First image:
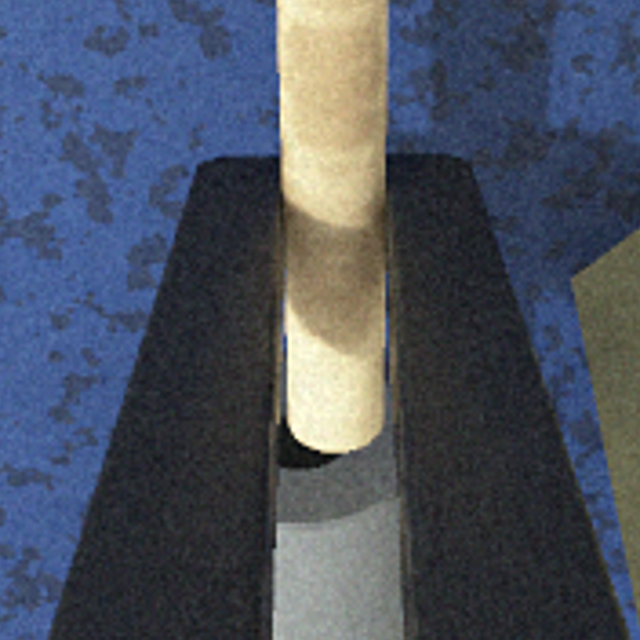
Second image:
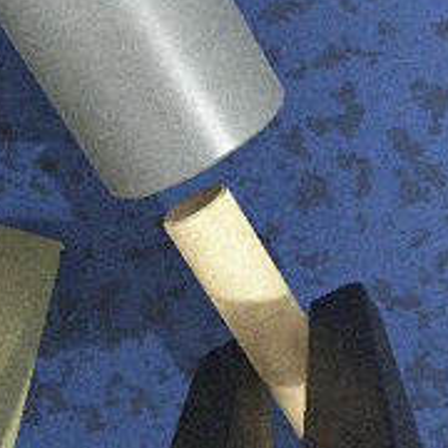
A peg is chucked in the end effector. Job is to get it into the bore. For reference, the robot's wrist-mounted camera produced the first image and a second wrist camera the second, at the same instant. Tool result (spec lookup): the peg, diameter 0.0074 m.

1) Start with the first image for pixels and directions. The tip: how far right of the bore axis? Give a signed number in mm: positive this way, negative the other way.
2.8
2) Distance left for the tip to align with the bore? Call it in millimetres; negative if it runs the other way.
2.8
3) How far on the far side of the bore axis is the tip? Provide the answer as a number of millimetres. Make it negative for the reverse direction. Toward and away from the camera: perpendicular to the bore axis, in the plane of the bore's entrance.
-3.2
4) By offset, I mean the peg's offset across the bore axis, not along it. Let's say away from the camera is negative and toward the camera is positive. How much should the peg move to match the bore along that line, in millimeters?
-3.2 mm
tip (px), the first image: (336,421)
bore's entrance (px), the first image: (301,434)
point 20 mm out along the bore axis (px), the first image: (296,231)
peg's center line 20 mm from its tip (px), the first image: (334,209)
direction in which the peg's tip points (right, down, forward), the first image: [0.00, 0.86, 0.51]
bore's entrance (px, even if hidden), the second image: (199,143)
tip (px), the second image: (193,203)
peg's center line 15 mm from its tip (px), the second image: (267,321)
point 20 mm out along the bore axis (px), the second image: (295,301)
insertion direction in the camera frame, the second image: [-0.48, -0.80, -0.35]
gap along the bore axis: 4.2 mm
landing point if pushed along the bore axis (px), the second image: (171,167)
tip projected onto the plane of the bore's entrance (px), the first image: (336,462)
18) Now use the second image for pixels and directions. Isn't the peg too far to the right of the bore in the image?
No
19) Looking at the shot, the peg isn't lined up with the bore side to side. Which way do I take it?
Right
